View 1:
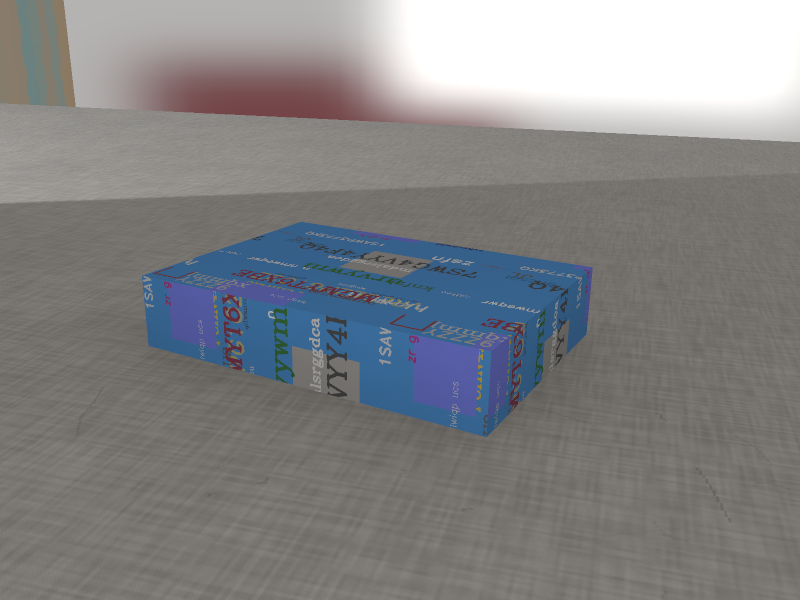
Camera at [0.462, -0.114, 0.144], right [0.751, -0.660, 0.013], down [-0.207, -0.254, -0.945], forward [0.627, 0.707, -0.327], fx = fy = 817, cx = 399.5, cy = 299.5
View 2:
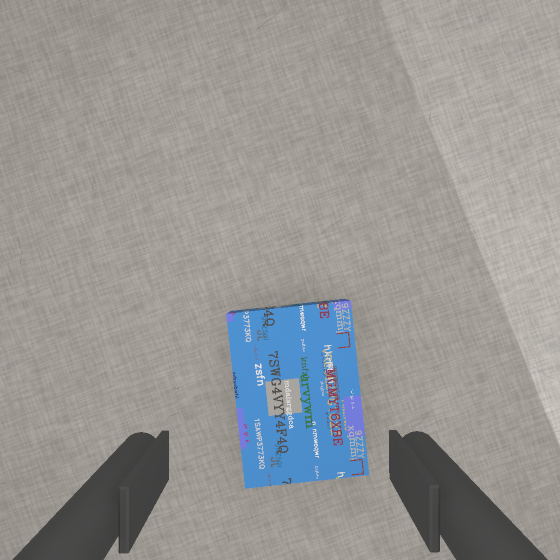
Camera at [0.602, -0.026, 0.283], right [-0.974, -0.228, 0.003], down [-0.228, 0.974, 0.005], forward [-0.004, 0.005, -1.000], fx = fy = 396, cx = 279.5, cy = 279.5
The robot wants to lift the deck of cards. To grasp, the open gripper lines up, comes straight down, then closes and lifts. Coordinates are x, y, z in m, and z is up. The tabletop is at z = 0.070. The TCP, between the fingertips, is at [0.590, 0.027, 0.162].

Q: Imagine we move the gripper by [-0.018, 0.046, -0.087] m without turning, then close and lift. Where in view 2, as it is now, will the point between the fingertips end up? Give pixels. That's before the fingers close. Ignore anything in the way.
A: [292, 472]

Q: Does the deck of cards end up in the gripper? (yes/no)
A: no

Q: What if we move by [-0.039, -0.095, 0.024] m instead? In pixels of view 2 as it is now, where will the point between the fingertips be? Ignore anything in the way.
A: [524, 158]

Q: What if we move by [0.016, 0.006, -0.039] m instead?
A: [237, 416]
